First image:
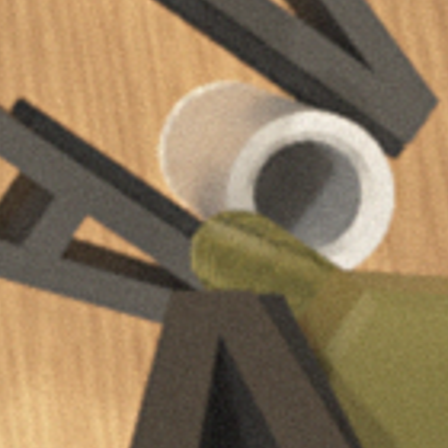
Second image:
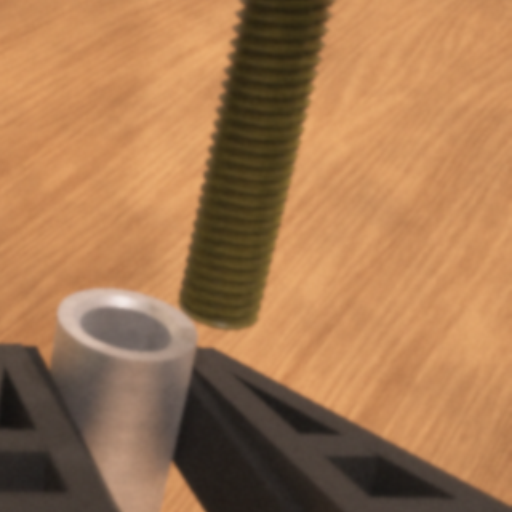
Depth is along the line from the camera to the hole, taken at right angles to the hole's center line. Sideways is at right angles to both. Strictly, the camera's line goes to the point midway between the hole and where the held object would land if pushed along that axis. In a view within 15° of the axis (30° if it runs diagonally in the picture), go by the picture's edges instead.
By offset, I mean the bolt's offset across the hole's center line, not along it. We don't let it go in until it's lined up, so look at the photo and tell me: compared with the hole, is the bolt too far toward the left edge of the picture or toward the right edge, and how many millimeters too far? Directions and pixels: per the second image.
Toward the right edge, 8.5 mm
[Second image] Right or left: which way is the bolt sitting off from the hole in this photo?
right
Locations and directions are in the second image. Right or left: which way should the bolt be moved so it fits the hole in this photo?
left
